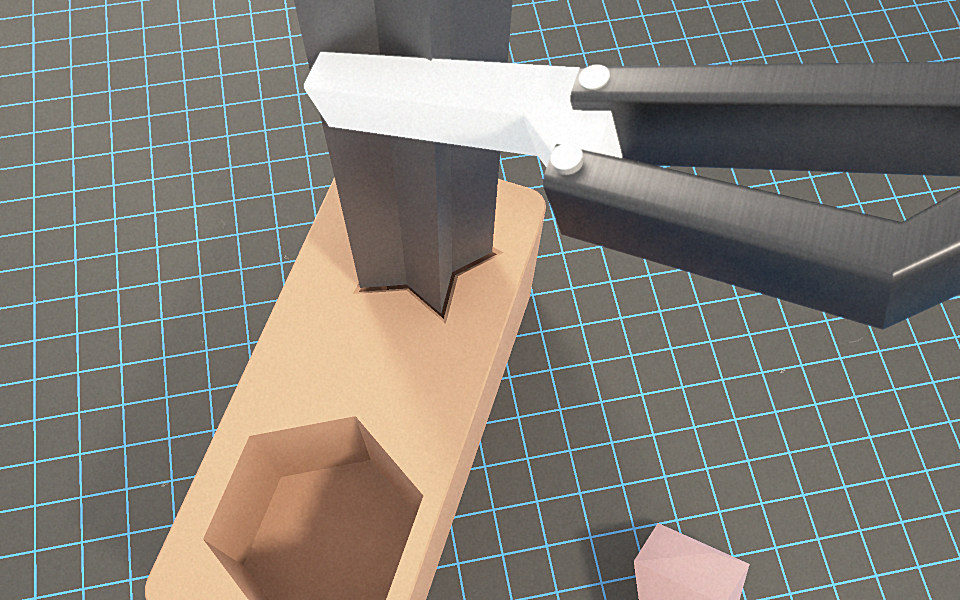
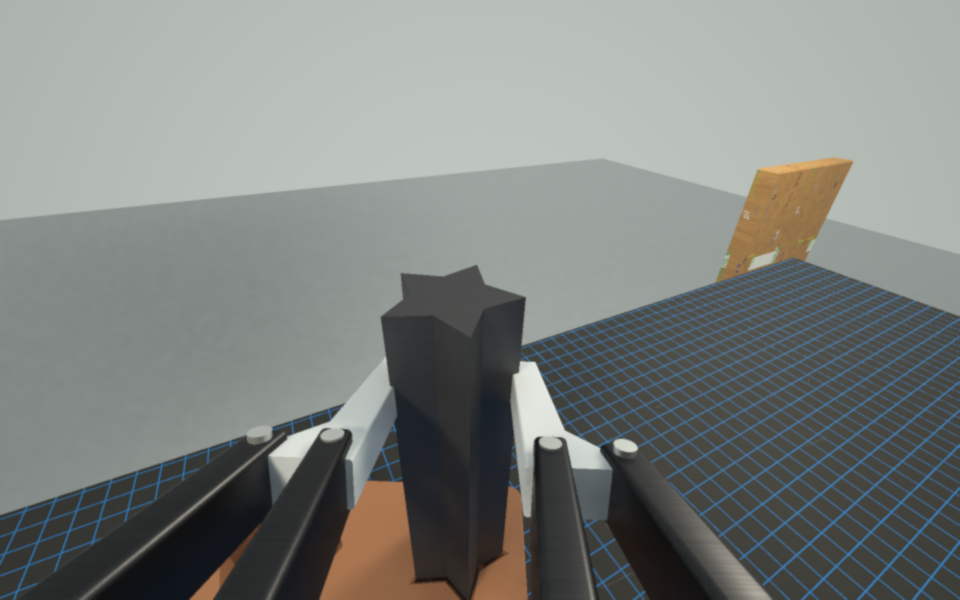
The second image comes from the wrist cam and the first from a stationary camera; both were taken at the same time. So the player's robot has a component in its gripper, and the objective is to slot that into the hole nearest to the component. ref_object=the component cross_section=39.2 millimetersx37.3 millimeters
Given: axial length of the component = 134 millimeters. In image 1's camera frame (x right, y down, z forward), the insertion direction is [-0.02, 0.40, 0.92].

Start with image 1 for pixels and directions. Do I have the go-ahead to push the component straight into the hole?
Yes. It's lined up and straight, so guide it straight in.
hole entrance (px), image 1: (422, 251)
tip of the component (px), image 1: (420, 250)
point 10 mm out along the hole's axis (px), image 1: (420, 235)
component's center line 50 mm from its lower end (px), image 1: (413, 155)
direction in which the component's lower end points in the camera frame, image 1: [-0.02, 0.40, 0.92]
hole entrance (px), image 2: (456, 551)
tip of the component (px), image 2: (457, 550)
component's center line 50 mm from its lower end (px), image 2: (455, 481)
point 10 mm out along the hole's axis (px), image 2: (456, 539)
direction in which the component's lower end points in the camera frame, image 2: [-0.02, 0.86, 0.51]
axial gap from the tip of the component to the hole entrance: 0.1 mm
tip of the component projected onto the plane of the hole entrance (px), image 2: (457, 550)
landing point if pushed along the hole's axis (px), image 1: (420, 250)
